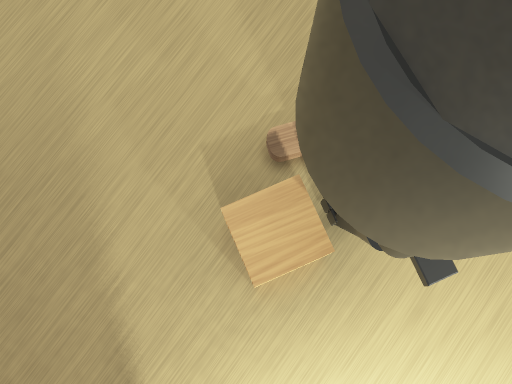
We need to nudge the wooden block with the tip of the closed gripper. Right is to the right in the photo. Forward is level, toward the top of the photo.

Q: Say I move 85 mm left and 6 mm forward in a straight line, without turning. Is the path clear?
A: No
